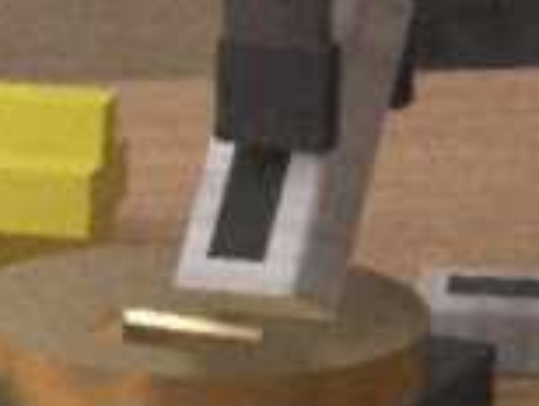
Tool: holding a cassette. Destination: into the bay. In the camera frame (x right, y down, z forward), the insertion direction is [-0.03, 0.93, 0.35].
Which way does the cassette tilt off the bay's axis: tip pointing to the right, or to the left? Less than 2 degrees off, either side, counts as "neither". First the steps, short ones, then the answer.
Tip at (253, 303)
20 mm back along its center line: (283, 184)
If it were straight, that would be at (256, 181)
The difference has a component of 27.7 px to the right
At about 6.29 px/mm, that's 27.7 / 6.29 = 4.4 mm
Its tail end leans asin(4.4 / 20) = 13° that way, so its tip points to the left
=> left
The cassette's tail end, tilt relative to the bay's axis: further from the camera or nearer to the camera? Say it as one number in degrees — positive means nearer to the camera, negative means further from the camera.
-27
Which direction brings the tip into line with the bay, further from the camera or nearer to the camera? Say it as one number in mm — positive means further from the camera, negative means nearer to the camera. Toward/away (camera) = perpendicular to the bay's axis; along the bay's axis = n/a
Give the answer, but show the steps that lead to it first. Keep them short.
Tip at (253, 303), bay at (175, 333)
Gap along the axis ≈ 5.3 mm
Pushed straight in, it lands at (252, 335)
Its miss has a component of 0.0 px further from the camera
Scale that way ≈ 1.82 px/mm
Offset = 0.0 / 1.82 = 0.0 mm
=> 0.0
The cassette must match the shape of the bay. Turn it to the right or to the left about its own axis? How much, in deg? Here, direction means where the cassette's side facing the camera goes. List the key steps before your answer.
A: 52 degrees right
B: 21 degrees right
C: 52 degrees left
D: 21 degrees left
Across its tip, its midline runs from (194, 298) to (314, 308)
Matched to the bay, that would run from (179, 290) to (327, 316)
So it's rolled about 21° to the left
=> B
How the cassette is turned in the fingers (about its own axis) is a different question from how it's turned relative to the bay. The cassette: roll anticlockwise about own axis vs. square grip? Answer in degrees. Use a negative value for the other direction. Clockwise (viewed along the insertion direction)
-21
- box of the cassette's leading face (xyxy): [167, 285, 339, 321]
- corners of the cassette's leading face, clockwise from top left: (167, 285), (288, 295), (339, 321), (219, 310)
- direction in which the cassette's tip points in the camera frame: [-0.24, 0.96, -0.11]
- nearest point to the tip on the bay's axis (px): (176, 301)
